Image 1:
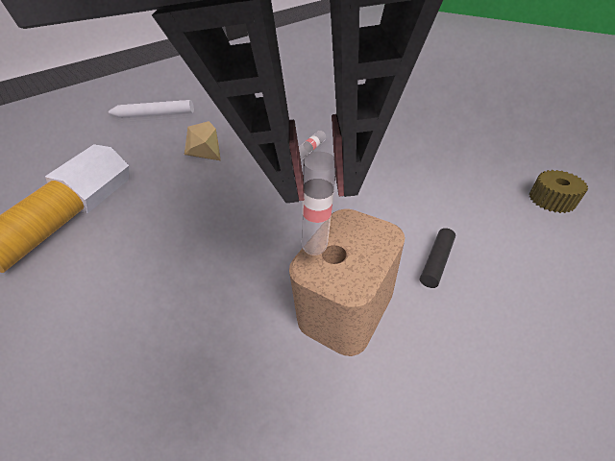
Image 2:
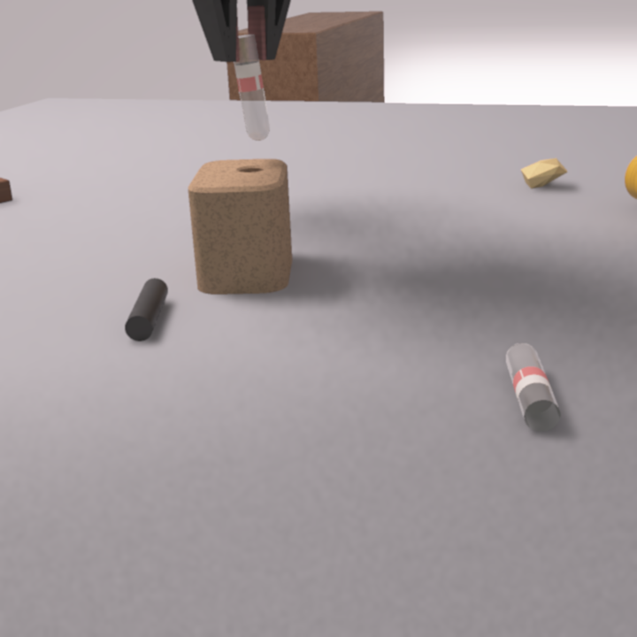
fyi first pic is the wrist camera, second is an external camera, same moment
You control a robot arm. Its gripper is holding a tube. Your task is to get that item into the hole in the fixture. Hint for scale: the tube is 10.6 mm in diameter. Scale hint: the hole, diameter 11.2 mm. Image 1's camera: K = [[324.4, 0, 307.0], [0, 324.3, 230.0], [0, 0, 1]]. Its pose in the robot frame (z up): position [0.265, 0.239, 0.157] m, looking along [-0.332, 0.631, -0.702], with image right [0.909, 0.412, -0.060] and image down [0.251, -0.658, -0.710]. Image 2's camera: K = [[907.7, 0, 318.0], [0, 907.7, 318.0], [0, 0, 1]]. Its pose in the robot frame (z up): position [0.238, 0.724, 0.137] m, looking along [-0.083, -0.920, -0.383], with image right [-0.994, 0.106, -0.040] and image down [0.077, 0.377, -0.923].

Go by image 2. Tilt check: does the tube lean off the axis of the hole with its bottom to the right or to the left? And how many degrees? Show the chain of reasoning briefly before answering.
Bottom at [259, 140]
30 mm back along its center line: [248, 71]
If it were straight, that would be at [255, 70]
The difference has a component of 7.2 px to the left
At about 2.32 px/mm, that's 7.2 / 2.32 = 3.1 mm
Its tail end leans asin(3.1 / 30) = 6° that way, so its bottom points to the right
Final answer: Right, 6 degrees
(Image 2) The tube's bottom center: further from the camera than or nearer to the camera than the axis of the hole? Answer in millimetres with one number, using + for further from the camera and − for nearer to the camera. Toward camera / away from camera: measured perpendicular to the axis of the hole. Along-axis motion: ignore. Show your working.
Image 2: bottom at [259, 140], hole at [251, 168]
Image 1: bottom at [314, 250], hole at [334, 253]
Let g be the gap along the axis, d the offset away from image 2's camera, and s the offset to the right in image 2
s ≈ 4.7 mm
In image 2 it looks 12.4 mm out along the axis: 0.97 g + 0.22 d = 12.4
In image 1 it looks 1.1 mm out along the axis: 0.66 g - 0.69 d + 0.29 s = 1.1
Solving: g = 10.4 mm, d = 10.4 mm
Final answer: 10.4
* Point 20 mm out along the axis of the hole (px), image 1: [334, 220]
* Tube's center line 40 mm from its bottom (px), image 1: [319, 173]
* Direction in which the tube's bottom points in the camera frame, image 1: [-0.03, 0.67, 0.74]
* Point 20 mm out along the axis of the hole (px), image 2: [247, 123]
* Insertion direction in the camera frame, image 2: [0.04, 0.92, 0.38]
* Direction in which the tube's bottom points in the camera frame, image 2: [0.14, 0.91, 0.38]
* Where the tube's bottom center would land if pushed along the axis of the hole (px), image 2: [261, 163]
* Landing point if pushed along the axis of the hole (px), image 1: [315, 266]
